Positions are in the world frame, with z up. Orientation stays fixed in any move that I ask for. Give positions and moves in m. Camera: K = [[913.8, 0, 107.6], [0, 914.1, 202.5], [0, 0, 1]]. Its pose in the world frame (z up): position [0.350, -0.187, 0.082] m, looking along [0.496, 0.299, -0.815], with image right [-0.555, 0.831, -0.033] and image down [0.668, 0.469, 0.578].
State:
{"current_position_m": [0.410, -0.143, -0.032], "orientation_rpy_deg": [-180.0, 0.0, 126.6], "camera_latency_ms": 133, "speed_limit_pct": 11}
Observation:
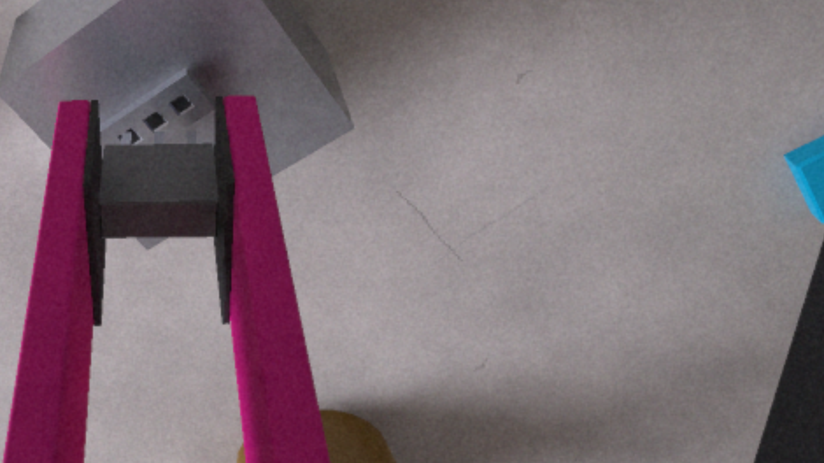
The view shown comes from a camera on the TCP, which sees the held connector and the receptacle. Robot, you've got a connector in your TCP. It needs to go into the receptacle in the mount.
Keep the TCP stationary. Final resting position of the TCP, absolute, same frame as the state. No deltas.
[0.410, -0.143, -0.032]
